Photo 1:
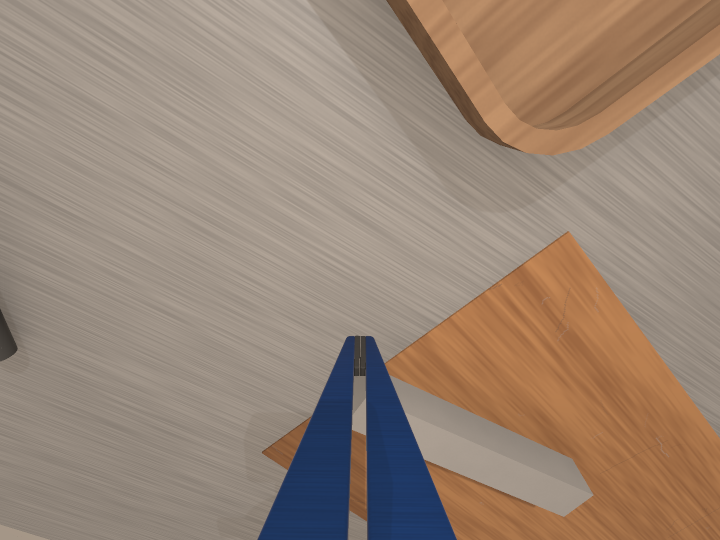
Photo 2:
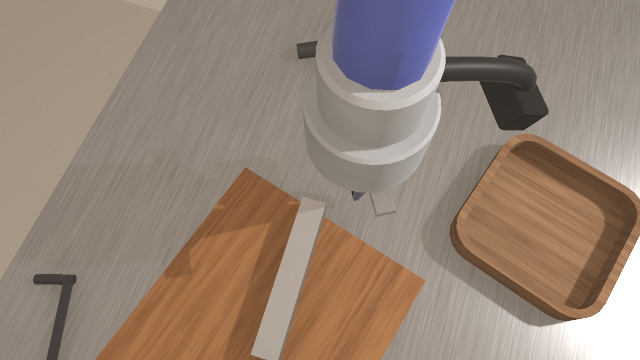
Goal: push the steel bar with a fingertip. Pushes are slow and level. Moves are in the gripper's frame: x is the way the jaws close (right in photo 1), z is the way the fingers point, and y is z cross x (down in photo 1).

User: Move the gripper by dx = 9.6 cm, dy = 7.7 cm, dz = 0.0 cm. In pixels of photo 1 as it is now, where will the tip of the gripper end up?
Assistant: [540, 461]

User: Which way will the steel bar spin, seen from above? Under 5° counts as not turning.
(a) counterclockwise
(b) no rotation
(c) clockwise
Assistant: b

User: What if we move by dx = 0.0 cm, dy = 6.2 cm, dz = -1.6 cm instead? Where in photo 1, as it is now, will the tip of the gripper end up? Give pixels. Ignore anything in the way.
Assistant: [358, 468]

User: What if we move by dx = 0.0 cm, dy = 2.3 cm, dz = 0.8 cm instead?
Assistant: [359, 368]

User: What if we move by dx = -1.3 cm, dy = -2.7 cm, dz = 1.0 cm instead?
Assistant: [332, 273]

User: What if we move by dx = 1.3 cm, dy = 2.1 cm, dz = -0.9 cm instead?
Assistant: [389, 392]
